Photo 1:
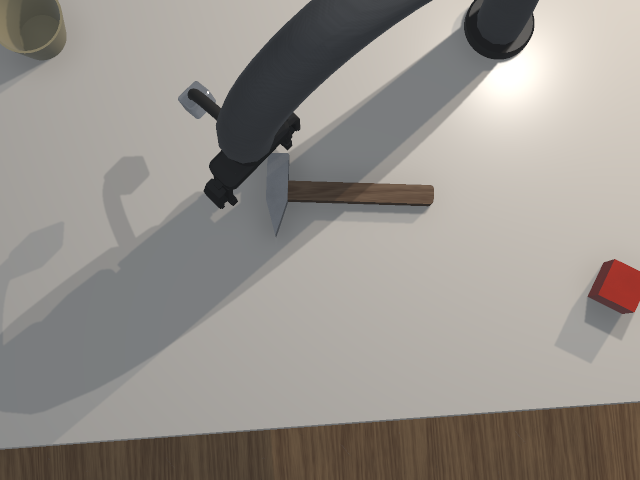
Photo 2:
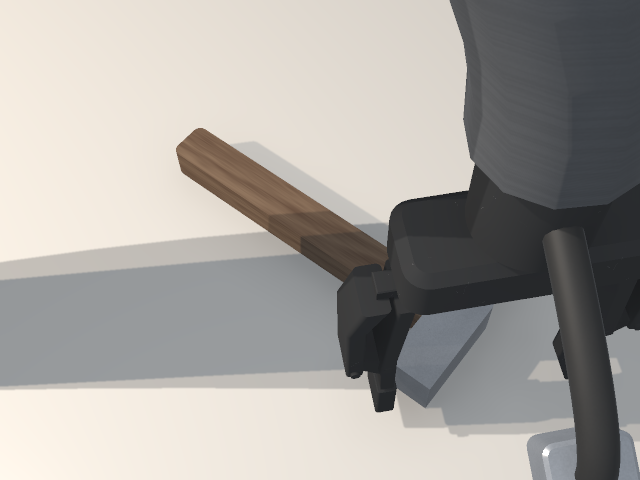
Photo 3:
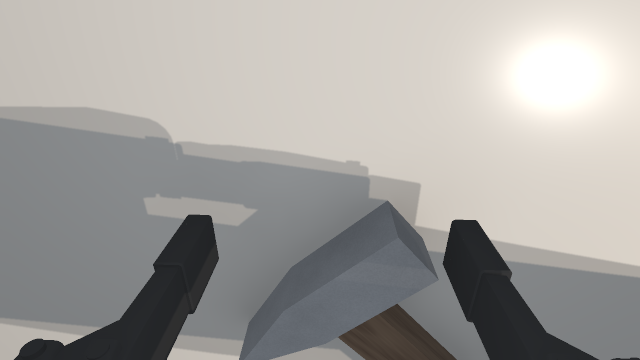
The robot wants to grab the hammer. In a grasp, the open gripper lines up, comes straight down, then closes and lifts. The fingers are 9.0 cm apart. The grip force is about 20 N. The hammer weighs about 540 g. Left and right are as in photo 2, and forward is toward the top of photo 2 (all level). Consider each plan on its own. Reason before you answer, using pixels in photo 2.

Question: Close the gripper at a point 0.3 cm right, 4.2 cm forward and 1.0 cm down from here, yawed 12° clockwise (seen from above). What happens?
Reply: Open fingertips: [388, 308] and [551, 313]
Their height above the table: 1.3 cm
Way in: a finger hits the hammer at [388, 286].
Answer: A finger hits the hammer on the way in.

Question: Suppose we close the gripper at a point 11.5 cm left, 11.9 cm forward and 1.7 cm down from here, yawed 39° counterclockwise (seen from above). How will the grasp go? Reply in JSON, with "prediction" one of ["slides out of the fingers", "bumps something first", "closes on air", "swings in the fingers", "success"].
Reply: Open fingertips: [210, 252] and [311, 158]
Their height above the table: 0.6 cm
Way in: clear.
The fingers overlap it by 1.4 cm from their tips.
Width at the pads: 2.5 cm
Once gripped, the pads press on it head-on.
Weight: about 540 g
Center of mass: [434, 315], 12.6 cm horizontally from the middle of where it's gripped
That's more twist than the pads can resist.
Answer: {"prediction": "swings in the fingers"}

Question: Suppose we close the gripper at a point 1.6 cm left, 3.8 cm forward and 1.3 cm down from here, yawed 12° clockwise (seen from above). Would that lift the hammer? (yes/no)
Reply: Open fingertips: [354, 318] and [517, 323]
Their height above the table: 1.0 cm
Way in: clear.
The fingers overlap it by 1.7 cm from their tips.
Width at the pads: 5.8 cm
Once gripped, the pads press on it about 30° from head-on.
Weight: about 540 g
Center of mass: [434, 315], 0.5 cm horizontally from the middle of where it's gripped
The pads can hold that.
Answer: yes

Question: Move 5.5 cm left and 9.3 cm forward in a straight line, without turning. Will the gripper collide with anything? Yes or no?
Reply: Path of the gripper's tip: [474, 375] to [362, 224]
Height above the table: 2.3 cm to 2.3 cm
After 4.4 cm, a finger hits the hammer at [502, 276].
Answer: Yes

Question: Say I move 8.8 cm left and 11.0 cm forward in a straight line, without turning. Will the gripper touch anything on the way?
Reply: Path of the gripper's tip: [474, 375] to [305, 200]
Height above the table: 2.3 cm to 2.3 cm
After 4.0 cm, a finger hits the hammer at [499, 286].
Answer: Yes.
